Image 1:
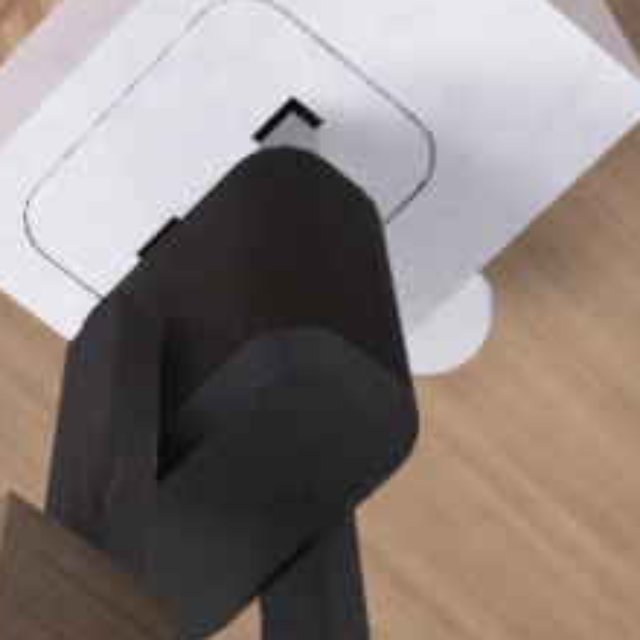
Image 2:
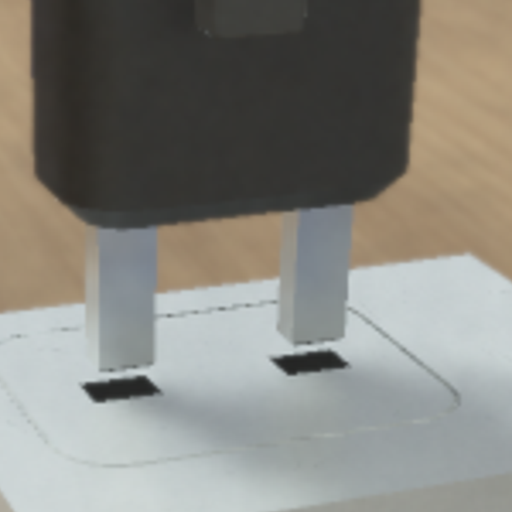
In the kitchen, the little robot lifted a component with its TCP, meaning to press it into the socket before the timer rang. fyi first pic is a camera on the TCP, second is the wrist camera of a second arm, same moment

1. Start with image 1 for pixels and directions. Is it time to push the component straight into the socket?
Yes. It's lined up and straight, so push it straight in.
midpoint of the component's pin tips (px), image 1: (226,197)
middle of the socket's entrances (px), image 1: (228,188)
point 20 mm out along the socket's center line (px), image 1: (230,278)
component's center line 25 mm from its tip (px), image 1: (229,314)
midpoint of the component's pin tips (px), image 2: (217,351)
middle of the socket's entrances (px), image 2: (216,375)
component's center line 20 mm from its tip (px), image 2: (222,167)
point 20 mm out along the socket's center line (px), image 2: (222,194)
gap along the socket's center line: 2.6 mm
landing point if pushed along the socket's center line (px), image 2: (216,373)
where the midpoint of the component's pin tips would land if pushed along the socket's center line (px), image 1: (226,186)
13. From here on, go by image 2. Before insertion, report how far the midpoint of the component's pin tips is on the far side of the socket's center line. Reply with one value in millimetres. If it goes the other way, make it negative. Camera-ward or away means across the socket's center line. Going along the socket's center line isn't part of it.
0.4
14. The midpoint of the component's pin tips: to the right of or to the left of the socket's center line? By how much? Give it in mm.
0.0 mm
